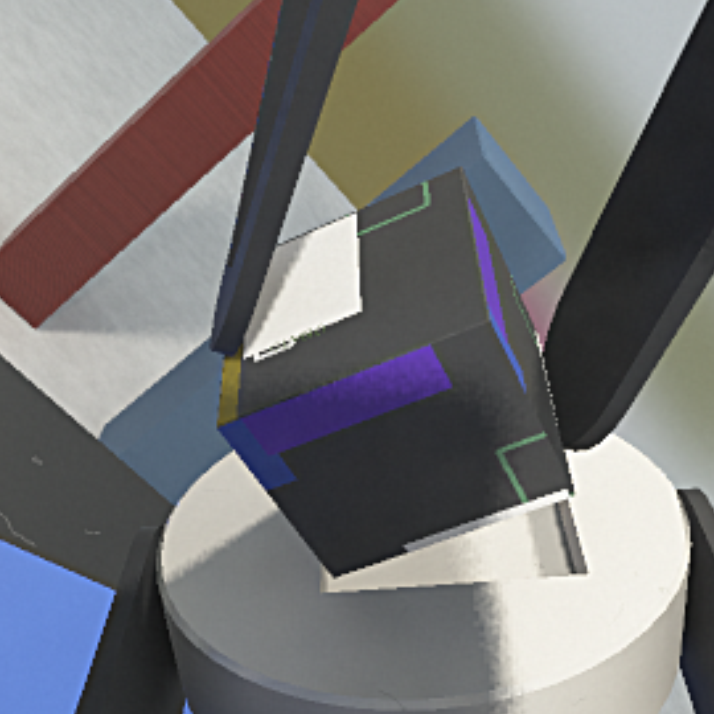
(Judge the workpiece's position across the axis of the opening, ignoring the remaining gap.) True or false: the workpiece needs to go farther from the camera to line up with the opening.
True
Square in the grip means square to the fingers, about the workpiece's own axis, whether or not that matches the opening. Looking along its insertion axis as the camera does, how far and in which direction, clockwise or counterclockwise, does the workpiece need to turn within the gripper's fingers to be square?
It needs to turn 2° clockwise in the fingers.
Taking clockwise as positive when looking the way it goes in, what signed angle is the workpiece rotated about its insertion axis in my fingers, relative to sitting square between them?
-2°
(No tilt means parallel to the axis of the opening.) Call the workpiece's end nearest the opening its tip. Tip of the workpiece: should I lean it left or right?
Left.
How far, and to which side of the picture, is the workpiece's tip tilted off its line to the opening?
20° to the right
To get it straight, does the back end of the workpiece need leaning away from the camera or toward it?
Away from the camera
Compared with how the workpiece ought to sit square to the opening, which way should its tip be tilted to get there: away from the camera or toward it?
Toward it
